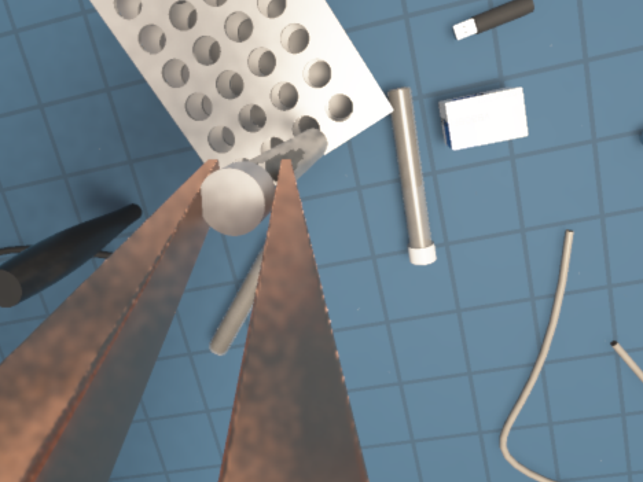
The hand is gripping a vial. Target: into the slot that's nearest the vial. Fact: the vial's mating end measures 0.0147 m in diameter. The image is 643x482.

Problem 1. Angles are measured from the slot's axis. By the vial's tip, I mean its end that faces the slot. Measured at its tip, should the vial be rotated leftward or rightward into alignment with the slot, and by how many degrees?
Leftward, 5°
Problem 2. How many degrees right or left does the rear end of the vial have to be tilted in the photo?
5° right.
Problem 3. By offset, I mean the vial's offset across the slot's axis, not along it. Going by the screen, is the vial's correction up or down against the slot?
The correction is up on the screen.
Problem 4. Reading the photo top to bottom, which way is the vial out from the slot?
Toward the bottom
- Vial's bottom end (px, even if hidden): x=313, y=143
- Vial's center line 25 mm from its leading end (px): x=303, y=150
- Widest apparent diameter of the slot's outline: 29 px
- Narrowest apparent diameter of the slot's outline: 28 px
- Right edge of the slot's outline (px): x=320, y=129
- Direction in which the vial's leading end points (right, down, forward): [0.18, -0.22, 0.96]
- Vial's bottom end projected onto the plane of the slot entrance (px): x=318, y=136
